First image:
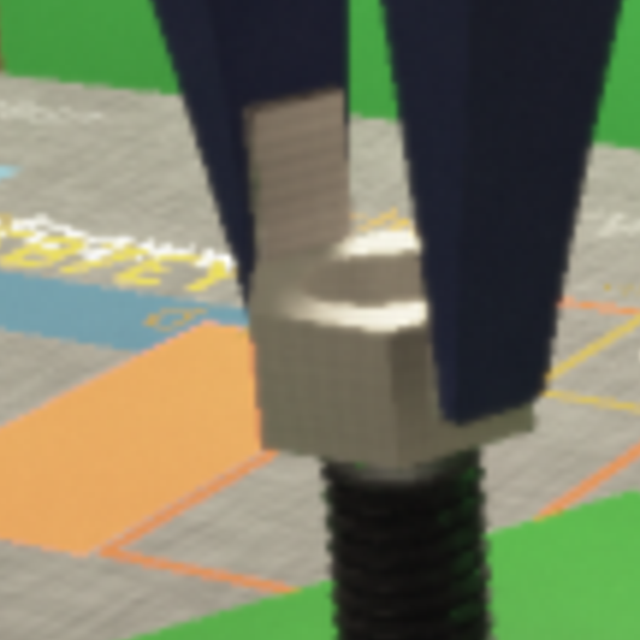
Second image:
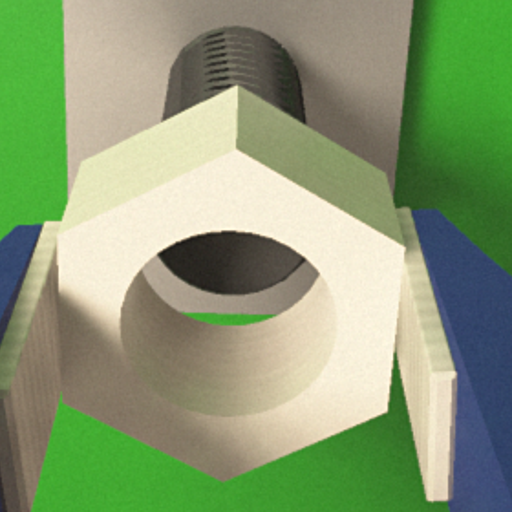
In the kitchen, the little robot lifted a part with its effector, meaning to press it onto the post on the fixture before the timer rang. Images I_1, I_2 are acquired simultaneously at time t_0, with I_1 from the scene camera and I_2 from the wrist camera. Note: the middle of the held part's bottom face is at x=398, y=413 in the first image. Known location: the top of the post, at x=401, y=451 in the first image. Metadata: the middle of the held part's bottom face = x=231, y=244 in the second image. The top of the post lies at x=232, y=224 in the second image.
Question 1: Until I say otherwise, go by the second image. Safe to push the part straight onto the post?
Yes. It's lined up and straight, so guide it straight on.

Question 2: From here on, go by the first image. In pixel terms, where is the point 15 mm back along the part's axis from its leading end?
x=389, y=294

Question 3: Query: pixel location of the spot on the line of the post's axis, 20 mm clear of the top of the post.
x=389, y=292

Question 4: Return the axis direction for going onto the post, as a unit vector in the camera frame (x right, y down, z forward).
[0.05, 0.95, 0.32]

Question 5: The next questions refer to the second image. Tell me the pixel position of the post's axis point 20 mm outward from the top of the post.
x=230, y=316

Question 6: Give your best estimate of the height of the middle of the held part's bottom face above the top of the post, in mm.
4.8 mm

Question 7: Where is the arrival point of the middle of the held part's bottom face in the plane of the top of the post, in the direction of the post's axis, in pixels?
x=232, y=224

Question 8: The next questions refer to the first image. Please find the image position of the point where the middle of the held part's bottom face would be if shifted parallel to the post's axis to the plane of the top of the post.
x=401, y=451
